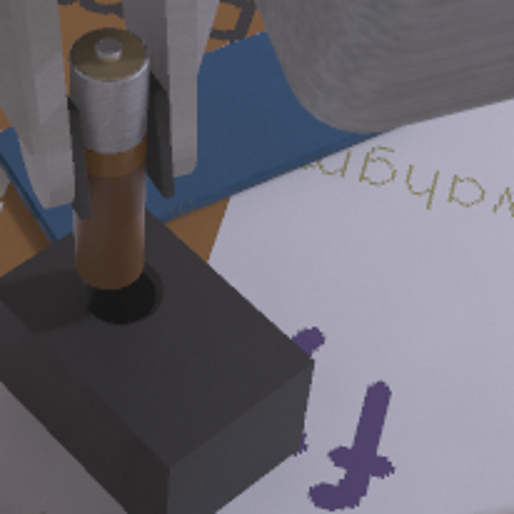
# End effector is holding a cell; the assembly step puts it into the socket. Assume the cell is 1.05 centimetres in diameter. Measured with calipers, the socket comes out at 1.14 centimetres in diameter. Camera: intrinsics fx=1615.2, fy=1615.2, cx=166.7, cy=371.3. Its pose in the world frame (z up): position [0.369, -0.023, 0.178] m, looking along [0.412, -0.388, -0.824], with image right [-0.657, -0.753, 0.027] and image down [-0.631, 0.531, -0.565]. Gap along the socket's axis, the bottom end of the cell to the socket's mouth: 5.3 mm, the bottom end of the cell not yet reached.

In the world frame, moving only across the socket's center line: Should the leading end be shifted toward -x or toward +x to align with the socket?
-x

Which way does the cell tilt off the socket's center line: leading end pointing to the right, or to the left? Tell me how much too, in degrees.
0°

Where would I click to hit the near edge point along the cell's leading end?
(109, 290)

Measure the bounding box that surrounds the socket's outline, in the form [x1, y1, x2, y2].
[83, 261, 156, 319]

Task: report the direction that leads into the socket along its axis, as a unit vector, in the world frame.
[0.00, 0.00, -1.00]

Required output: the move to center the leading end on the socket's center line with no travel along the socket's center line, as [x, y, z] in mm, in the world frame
[-1.8, -0.6, 0.0]

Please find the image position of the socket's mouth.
(120, 290)

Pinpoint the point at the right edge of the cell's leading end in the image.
(142, 264)

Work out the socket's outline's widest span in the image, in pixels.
73

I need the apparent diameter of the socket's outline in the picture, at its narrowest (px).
58

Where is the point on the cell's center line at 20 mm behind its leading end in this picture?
(109, 176)

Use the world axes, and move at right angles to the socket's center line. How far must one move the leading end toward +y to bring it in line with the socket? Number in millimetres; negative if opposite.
-0.6

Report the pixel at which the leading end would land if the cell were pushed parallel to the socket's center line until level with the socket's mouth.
(109, 285)

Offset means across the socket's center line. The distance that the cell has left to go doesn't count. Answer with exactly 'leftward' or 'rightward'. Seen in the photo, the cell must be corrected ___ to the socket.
rightward

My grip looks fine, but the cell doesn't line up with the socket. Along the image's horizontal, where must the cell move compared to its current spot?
To the right of it.

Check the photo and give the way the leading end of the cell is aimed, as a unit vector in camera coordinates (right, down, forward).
[-0.03, 0.57, 0.82]

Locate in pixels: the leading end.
(109, 264)
